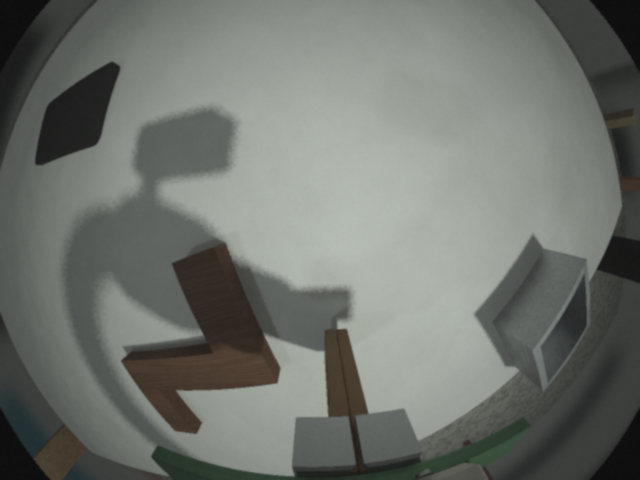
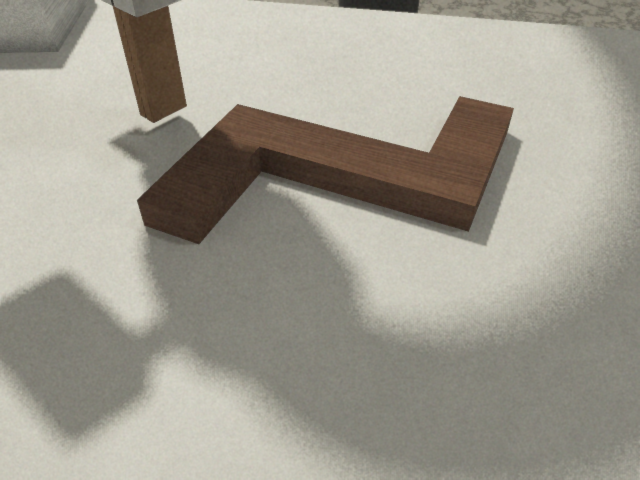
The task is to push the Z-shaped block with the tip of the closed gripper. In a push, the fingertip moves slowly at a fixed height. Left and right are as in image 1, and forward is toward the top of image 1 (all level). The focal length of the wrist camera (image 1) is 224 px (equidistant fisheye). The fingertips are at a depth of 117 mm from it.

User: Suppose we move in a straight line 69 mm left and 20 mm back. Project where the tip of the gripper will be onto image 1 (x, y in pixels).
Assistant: (224, 364)

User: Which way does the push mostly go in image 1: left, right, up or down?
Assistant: left

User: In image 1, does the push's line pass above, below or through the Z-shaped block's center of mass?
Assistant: Through it

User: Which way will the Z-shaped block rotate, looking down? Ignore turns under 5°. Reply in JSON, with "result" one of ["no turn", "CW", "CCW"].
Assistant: {"result": "no turn"}
